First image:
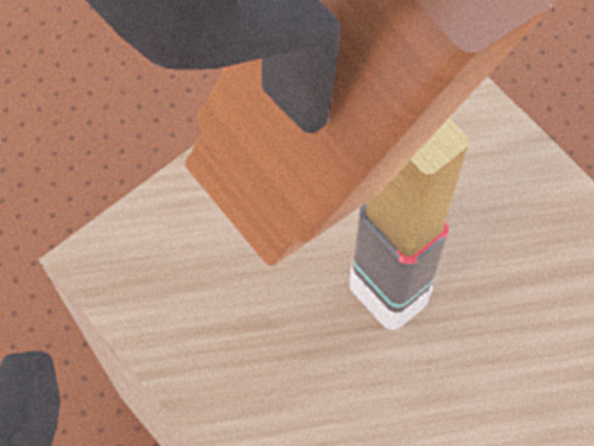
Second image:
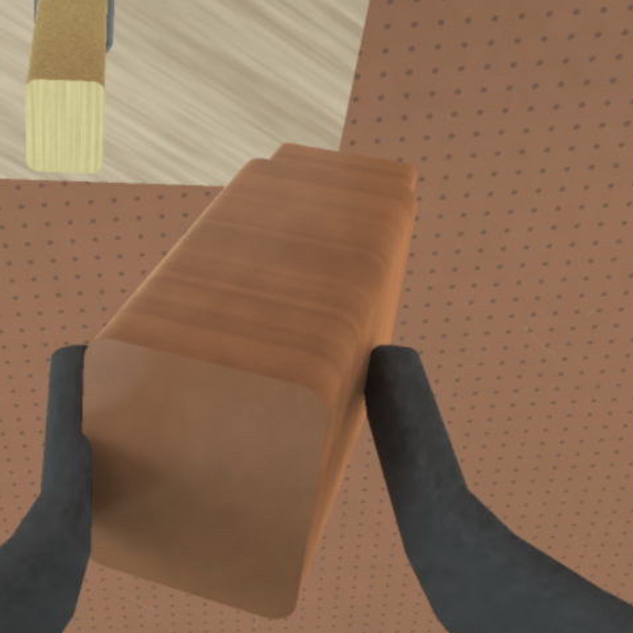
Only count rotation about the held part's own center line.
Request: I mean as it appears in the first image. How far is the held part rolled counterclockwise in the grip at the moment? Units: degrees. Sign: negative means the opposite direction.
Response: -2
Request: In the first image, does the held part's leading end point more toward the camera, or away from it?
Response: Away
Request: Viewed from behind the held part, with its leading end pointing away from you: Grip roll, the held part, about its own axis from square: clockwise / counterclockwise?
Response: Clockwise
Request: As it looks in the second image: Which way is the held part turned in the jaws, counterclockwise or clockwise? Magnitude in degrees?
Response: Clockwise, 2°
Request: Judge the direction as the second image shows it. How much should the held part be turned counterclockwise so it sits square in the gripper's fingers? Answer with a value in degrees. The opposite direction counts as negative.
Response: 2
